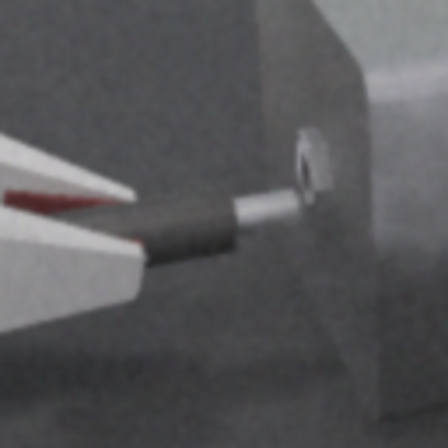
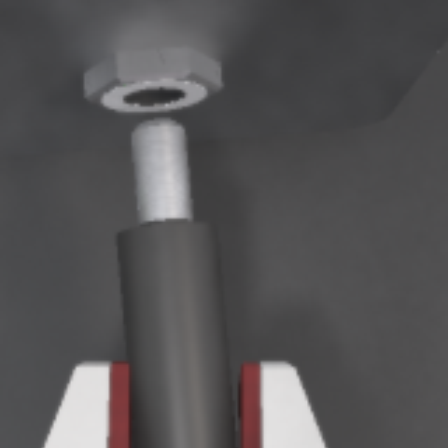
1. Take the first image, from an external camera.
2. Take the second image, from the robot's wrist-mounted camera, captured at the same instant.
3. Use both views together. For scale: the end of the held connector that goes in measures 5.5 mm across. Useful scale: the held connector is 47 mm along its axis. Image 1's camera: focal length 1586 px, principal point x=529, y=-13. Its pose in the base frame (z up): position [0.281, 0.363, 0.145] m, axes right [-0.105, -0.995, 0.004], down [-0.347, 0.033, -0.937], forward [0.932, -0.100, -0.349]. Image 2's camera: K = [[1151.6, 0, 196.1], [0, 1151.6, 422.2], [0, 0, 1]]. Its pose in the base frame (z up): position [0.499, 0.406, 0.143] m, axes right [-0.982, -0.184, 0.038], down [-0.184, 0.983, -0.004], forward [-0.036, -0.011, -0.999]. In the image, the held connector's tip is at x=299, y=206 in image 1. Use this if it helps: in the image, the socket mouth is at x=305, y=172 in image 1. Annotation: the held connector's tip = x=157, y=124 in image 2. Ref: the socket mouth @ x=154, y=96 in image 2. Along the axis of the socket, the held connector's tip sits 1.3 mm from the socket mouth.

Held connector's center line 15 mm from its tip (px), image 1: x=203, y=223
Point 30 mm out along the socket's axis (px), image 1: x=109, y=205
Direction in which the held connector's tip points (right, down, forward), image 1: [0.93, -0.13, 0.35]
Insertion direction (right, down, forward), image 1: [0.93, -0.13, 0.35]
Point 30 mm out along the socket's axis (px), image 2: x=181, y=404
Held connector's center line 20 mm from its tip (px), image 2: x=174, y=319
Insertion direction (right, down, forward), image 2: [-0.09, -1.00, 0.00]
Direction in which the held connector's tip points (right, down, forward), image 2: [-0.09, -1.00, 0.00]
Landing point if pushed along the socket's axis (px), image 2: x=156, y=112
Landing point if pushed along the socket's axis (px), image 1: x=307, y=204
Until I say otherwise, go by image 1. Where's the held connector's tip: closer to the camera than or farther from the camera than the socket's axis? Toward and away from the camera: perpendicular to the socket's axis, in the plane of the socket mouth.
Farther
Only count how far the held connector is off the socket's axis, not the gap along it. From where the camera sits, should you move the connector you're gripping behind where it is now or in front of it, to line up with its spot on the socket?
In front
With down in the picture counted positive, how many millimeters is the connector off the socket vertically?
5.0 mm
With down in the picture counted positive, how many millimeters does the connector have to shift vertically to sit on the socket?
-5.0 mm
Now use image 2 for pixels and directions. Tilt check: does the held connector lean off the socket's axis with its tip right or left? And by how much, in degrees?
0.0°
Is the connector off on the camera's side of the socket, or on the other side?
the other side
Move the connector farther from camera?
No
